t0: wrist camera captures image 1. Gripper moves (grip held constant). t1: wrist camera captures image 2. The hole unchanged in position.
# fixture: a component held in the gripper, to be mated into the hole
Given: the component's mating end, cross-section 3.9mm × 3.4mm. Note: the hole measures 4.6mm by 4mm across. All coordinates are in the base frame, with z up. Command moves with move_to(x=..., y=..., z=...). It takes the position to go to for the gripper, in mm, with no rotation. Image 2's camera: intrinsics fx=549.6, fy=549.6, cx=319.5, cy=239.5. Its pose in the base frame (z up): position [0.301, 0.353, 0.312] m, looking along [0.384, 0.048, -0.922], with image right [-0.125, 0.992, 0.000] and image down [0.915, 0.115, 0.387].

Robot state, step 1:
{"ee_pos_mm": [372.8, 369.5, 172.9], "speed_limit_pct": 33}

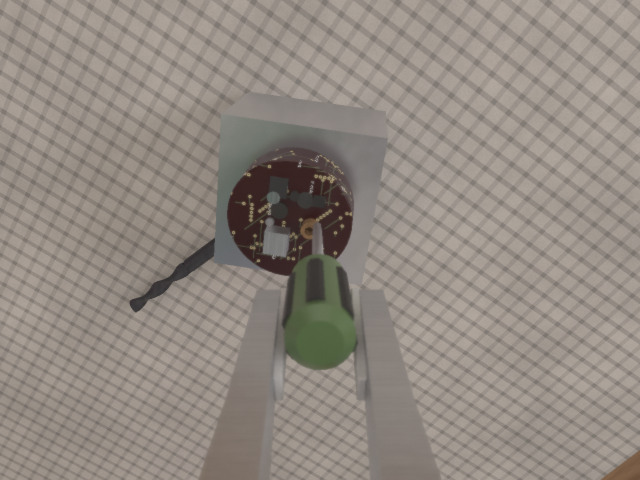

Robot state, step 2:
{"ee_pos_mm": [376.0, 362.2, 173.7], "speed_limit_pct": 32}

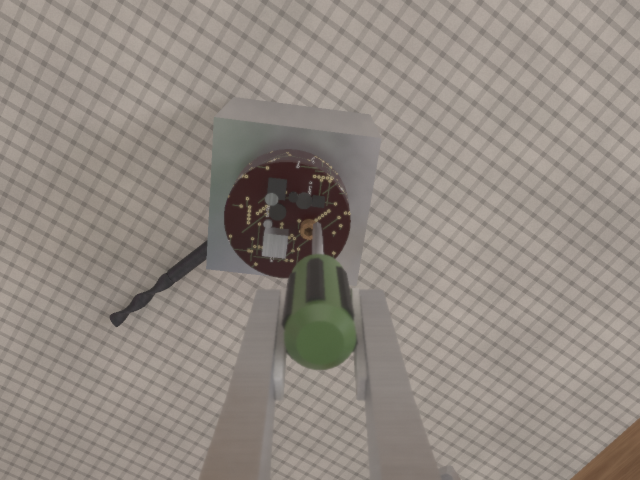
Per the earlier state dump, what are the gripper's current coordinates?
[376.0, 362.2, 173.7]
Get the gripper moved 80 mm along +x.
move_to(x=456.0, y=362.2, z=173.7)
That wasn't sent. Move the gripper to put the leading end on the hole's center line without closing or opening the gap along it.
move_to(x=379.9, y=359.0, z=173.7)
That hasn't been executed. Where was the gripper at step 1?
[372.8, 369.5, 172.9]
